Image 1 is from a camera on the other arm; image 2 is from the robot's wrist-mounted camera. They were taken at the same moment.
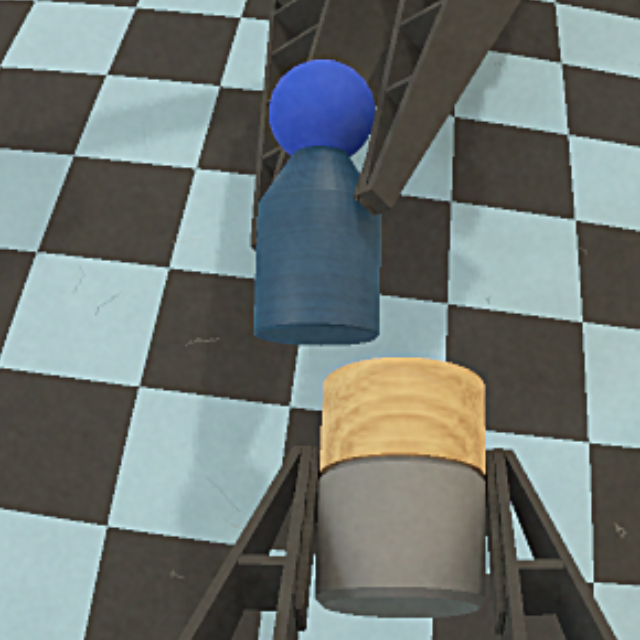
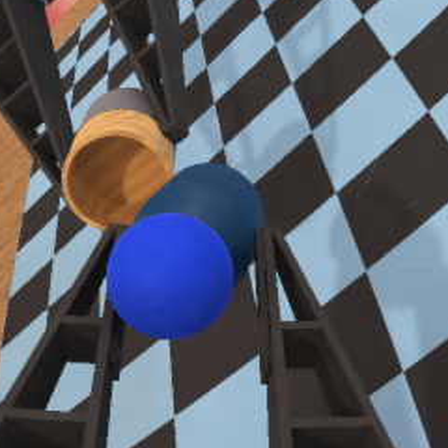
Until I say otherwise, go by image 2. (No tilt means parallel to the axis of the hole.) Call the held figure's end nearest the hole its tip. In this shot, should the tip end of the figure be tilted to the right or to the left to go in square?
It should be tilted to the left.

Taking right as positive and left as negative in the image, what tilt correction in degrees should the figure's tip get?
-10°

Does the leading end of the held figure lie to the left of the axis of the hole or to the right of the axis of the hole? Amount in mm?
Right, 21.7 mm

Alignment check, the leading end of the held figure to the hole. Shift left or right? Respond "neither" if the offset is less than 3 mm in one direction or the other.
Left

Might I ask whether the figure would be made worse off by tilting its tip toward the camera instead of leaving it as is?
No
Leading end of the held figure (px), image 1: (316, 336)
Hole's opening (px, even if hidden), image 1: (403, 388)
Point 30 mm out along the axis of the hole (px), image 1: (405, 230)
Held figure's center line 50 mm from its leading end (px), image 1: (322, 86)
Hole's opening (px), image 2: (116, 182)
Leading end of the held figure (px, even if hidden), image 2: (210, 215)
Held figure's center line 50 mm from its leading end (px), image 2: (162, 287)
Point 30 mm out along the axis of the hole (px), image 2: (102, 241)
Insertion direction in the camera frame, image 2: [0.05, -0.32, 0.94]
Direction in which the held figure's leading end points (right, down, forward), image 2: [0.21, -0.12, 0.97]
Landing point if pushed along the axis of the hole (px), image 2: (209, 186)
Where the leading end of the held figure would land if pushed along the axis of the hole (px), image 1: (312, 416)
